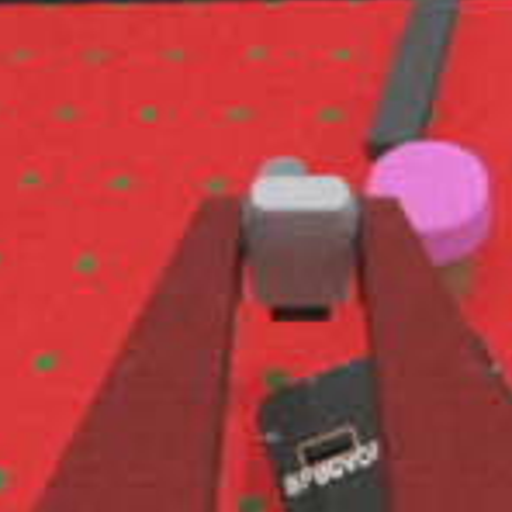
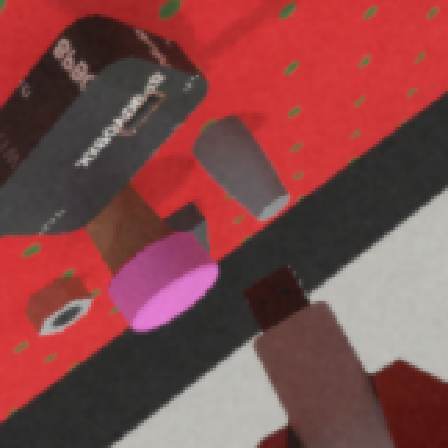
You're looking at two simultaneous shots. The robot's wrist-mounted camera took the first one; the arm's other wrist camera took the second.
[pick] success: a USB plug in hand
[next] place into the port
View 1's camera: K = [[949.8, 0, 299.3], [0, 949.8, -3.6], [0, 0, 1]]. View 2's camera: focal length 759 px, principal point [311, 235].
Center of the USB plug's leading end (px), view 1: [299, 311]
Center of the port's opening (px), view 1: [329, 448]
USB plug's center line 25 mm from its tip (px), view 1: [299, 262]
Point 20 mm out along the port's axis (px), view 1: [317, 400]
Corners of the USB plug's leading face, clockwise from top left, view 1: [270, 300], [329, 300], [329, 322], [269, 322]
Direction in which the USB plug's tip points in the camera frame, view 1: [0.00, 0.62, 0.79]
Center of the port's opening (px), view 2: [141, 113]
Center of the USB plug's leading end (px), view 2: [267, 280]
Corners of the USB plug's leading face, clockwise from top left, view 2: [241, 290], [287, 262], [293, 270], [248, 297]
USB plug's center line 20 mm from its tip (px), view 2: [306, 354]
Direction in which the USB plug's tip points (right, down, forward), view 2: [-0.44, -0.76, 0.48]
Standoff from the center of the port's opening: 51.2 mm
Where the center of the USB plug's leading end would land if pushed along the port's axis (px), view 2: [138, 115]
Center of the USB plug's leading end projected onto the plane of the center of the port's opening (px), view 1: [332, 446]

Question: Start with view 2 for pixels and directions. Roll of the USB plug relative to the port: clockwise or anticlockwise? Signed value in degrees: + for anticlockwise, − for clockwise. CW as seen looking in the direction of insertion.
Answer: -19

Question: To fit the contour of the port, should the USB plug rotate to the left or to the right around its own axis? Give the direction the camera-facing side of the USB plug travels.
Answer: Left

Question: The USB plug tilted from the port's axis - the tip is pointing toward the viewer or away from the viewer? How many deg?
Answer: 16° away

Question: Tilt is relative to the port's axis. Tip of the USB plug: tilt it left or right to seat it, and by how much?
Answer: Left by 9°

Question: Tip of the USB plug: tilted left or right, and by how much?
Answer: Right by 9°

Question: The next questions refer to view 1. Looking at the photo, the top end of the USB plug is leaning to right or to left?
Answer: right

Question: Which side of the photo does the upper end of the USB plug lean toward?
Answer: The right.
